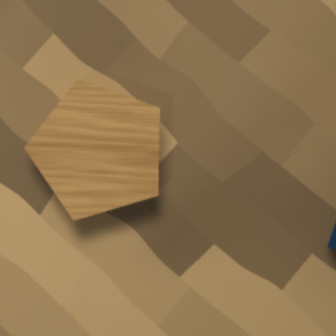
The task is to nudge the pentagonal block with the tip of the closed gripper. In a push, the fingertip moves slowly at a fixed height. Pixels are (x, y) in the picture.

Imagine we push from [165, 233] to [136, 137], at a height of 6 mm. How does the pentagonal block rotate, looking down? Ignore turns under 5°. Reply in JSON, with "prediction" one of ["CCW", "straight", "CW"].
{"prediction": "CCW"}
